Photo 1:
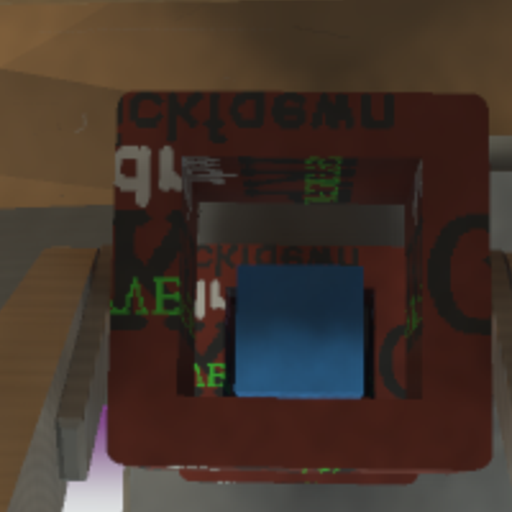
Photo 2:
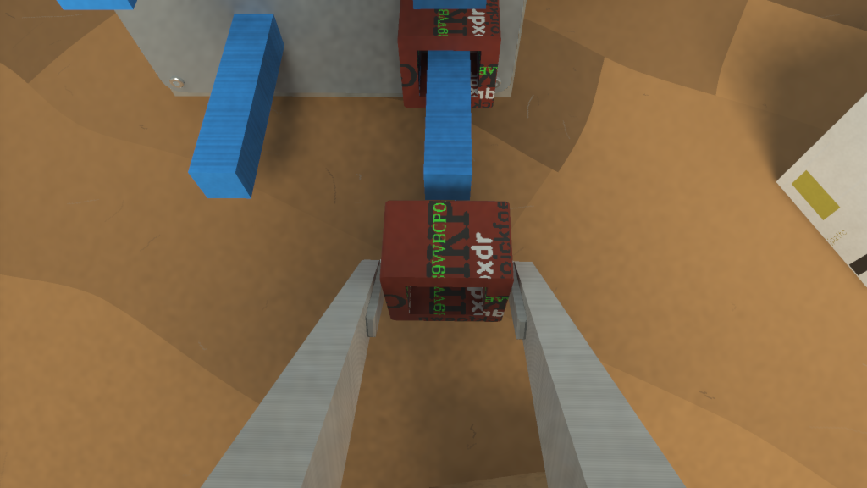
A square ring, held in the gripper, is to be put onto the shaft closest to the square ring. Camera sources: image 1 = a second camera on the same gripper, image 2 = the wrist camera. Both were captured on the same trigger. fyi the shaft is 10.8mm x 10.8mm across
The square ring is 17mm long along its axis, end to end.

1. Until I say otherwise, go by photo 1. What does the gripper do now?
It's lined up and straight, so slide it straight on.
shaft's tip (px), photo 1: (299, 328)
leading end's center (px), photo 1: (300, 306)
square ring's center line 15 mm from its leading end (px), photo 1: (300, 279)
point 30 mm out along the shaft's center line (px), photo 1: (299, 281)
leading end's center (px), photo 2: (446, 229)
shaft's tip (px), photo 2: (447, 187)
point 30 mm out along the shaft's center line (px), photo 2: (446, 310)
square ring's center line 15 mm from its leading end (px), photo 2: (446, 292)
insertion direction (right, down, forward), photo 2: [0.02, -0.89, 0.46]
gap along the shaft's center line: 10.9 mm
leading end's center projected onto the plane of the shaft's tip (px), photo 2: (447, 189)
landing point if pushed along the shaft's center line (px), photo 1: (300, 321)
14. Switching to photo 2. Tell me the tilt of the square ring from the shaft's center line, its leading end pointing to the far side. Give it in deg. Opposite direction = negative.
0
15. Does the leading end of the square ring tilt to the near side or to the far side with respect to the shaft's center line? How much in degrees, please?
0°
